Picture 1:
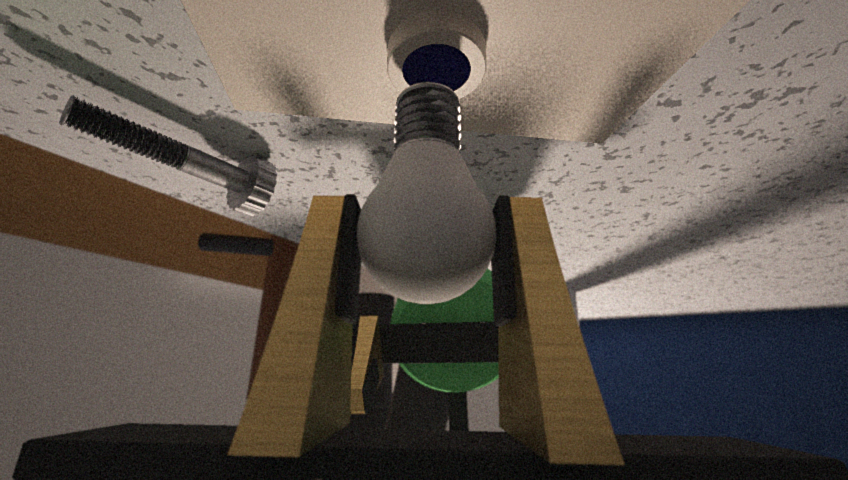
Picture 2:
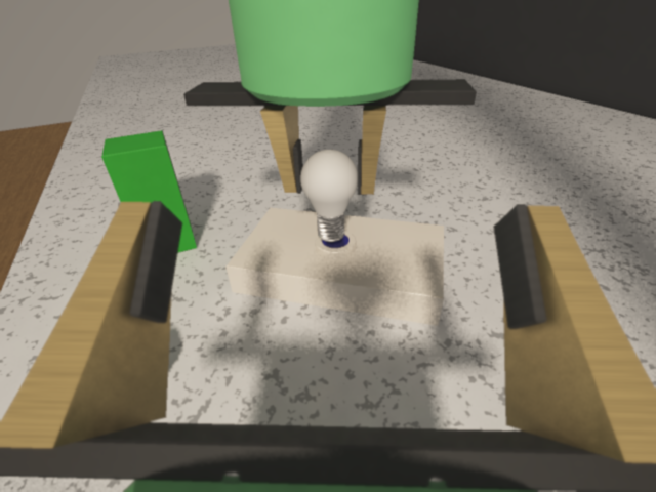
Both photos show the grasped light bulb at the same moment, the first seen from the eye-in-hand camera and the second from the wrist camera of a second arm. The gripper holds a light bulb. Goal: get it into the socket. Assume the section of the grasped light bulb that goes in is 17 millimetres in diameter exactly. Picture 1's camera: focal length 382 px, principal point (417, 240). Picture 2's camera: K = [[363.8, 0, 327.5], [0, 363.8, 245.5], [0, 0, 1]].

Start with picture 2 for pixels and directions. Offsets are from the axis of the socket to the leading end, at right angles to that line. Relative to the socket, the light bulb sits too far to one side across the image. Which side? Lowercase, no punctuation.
left
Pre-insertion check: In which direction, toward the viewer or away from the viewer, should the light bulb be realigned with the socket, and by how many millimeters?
Away from the viewer, 3.2 mm
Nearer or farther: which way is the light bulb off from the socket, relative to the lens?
Nearer
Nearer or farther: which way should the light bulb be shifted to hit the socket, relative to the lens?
Farther
